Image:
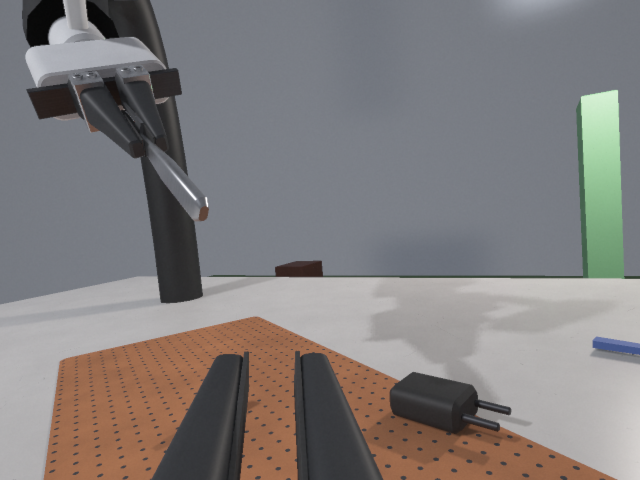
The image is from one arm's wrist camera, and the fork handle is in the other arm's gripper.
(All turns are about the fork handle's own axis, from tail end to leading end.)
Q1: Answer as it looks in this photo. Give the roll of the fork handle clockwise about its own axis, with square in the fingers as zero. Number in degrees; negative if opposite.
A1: 18

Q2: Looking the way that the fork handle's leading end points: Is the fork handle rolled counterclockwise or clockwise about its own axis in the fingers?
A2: counterclockwise

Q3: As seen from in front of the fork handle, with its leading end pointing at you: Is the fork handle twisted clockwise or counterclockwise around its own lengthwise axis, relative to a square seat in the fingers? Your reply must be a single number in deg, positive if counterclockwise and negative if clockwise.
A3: -18

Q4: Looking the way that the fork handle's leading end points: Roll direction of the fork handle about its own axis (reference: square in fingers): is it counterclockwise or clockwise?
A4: counterclockwise
